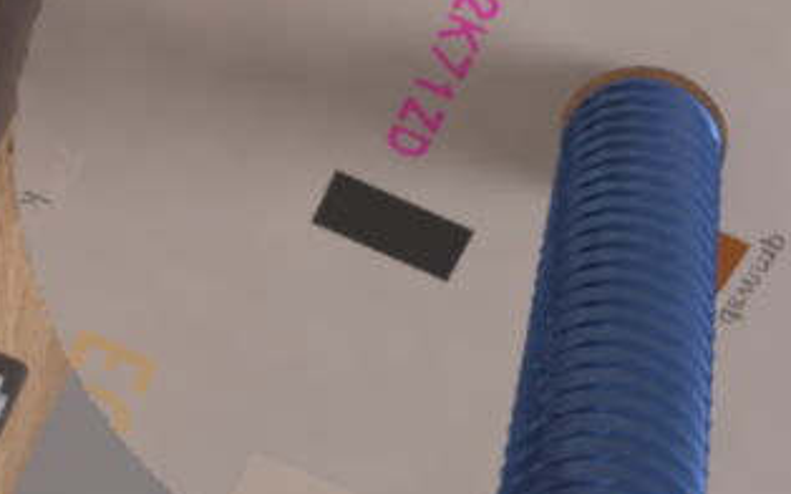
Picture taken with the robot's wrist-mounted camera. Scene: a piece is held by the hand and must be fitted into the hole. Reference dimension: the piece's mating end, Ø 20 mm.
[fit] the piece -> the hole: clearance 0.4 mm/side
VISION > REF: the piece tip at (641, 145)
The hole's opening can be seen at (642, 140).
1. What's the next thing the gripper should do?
It's lined up and straight, so guide it straight in.
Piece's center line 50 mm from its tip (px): (614, 396)
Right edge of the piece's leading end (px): (715, 153)
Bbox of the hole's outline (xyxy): [558, 66, 727, 211]
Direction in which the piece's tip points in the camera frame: [0.08, -0.56, 0.83]
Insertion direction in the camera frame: [0.08, -0.57, 0.82]
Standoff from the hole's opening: 0.1 cm
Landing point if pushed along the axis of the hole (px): (642, 140)
